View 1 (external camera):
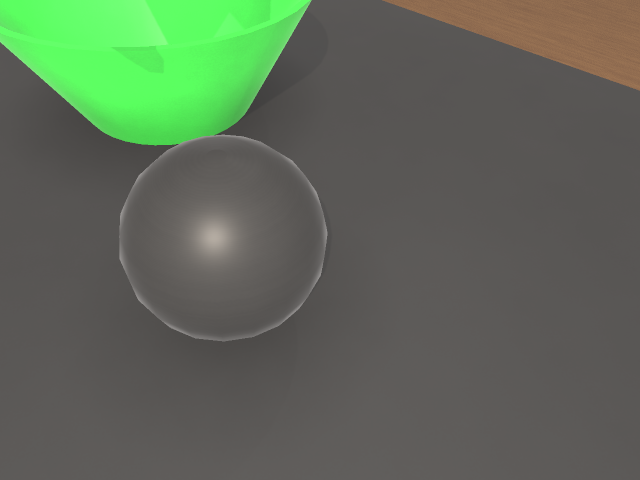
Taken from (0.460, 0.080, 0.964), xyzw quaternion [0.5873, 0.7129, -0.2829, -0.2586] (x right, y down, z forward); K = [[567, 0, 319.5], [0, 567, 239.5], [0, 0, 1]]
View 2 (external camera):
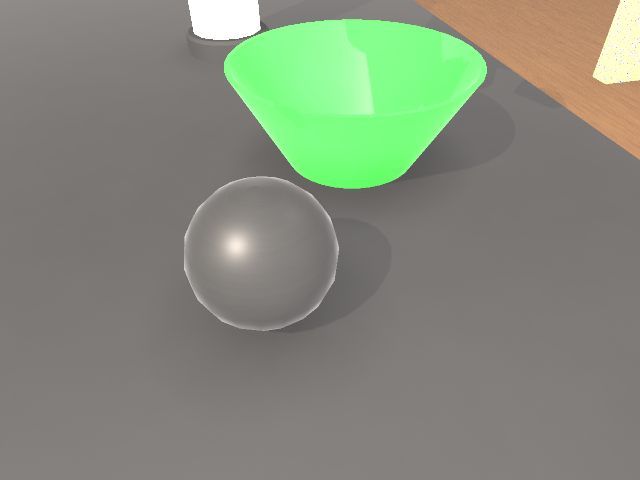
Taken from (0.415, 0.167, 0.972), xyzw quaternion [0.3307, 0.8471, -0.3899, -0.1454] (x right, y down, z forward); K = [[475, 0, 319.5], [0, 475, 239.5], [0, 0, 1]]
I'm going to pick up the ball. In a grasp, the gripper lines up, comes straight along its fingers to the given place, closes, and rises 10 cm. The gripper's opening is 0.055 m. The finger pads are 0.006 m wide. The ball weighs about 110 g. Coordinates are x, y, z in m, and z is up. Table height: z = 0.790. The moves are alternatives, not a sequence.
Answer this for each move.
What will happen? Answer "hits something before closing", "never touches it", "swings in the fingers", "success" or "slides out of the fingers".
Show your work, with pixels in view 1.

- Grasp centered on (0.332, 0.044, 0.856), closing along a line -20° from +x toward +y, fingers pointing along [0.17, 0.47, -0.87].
Open fingertips: (202, 238) and (308, 139)
Their height above the table: 0.066 m
Way in: clear.
The fingers overlap it by 0.004 m from their tips.
They meet a corner or a slope.
That's too steep for friction to hold.
Answer: slides out of the fingers

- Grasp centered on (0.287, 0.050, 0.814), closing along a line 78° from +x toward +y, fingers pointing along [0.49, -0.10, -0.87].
Open fingertips: (245, 179) and (371, 215)
Their height above the table: 0.024 m
Way in: a finger hits the bowl at (243, 34).
Answer: hits something before closing
